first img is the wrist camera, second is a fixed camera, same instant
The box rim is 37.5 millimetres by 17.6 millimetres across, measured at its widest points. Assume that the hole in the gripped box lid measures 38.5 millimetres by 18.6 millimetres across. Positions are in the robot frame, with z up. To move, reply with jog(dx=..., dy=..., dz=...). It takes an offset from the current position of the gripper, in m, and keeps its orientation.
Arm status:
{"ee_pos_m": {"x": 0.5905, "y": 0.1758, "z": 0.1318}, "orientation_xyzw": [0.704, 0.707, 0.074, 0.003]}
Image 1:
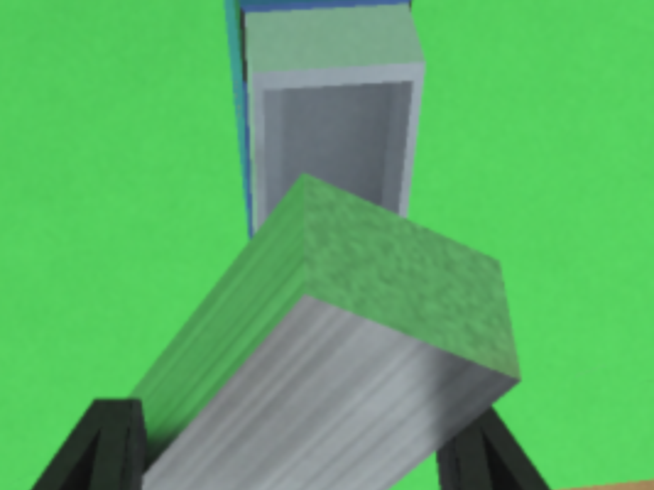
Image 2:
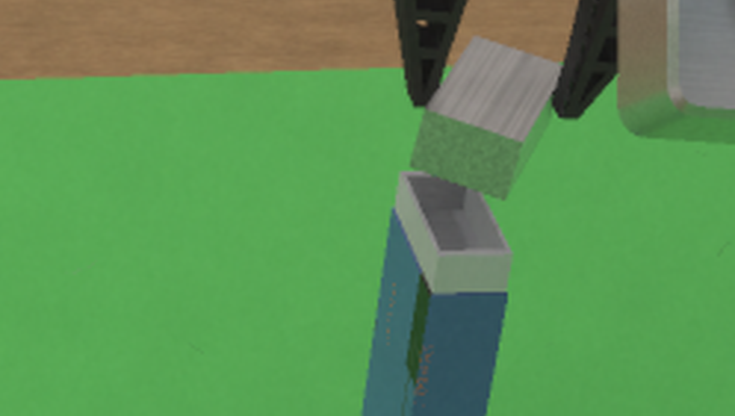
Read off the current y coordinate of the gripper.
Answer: 0.1758
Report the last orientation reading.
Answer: [0.704, 0.707, 0.074, 0.003]
